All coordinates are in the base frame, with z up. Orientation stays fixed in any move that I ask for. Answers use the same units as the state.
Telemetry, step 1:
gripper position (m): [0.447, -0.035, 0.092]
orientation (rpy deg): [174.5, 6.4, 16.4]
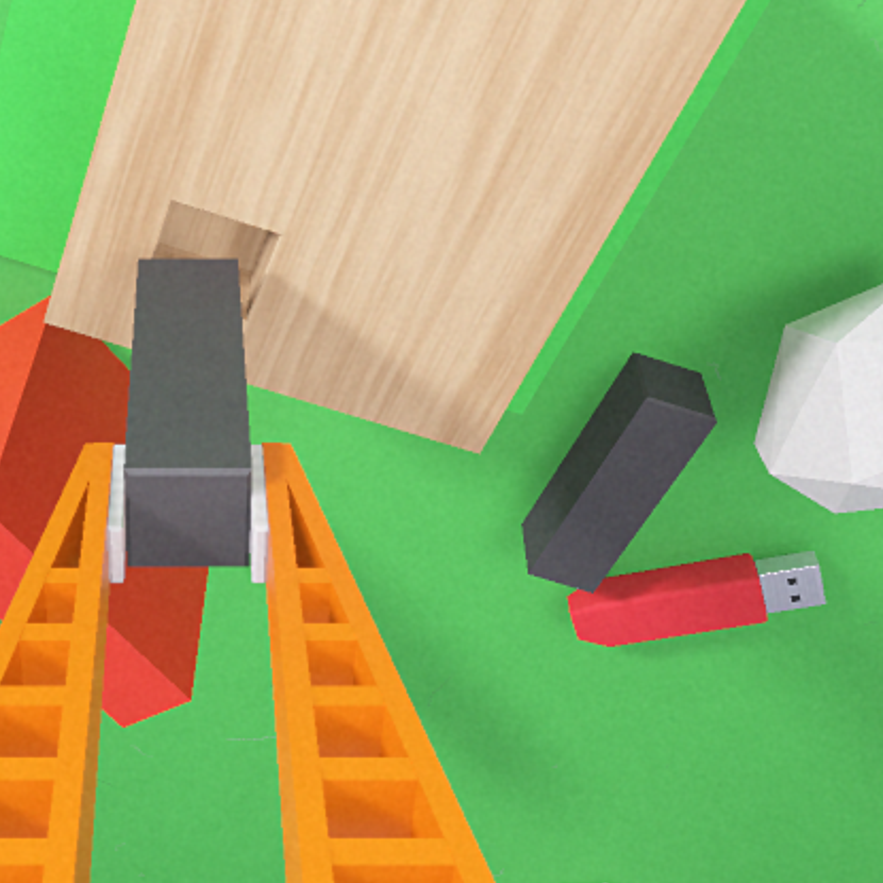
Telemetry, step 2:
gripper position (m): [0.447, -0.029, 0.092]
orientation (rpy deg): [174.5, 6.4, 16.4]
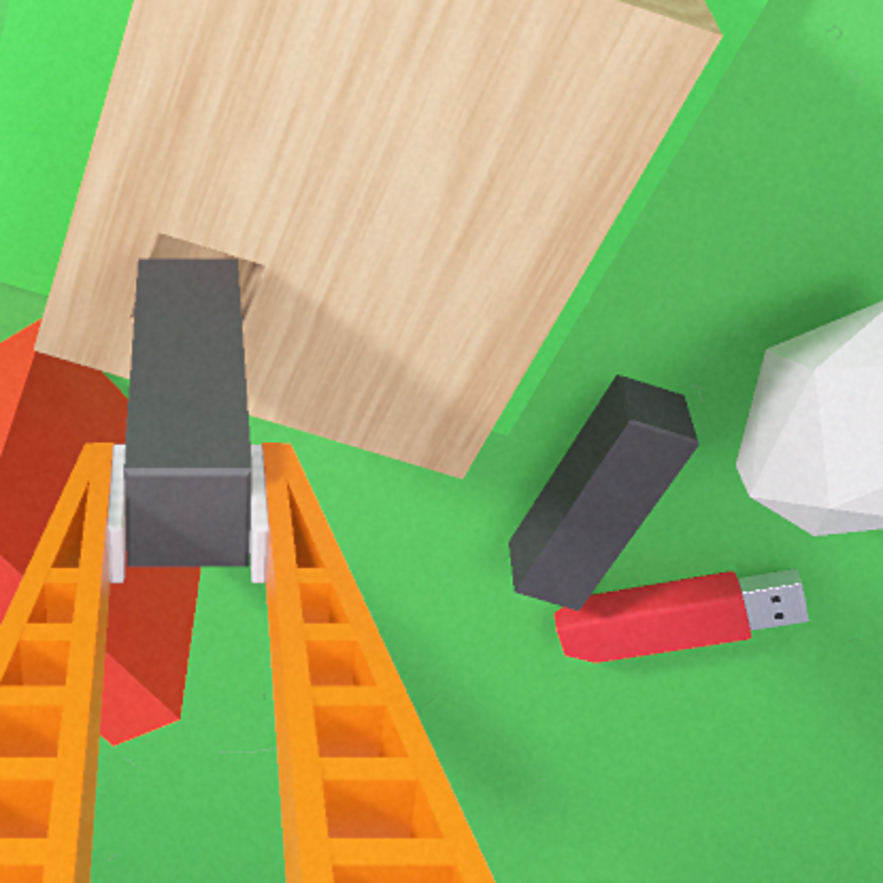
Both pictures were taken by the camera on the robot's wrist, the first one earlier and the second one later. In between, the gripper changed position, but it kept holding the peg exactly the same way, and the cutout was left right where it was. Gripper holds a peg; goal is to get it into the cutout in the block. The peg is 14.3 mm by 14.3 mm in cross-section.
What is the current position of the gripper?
[0.447, -0.029, 0.092]

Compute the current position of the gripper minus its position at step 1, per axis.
[0.000, 0.006, 0.000]
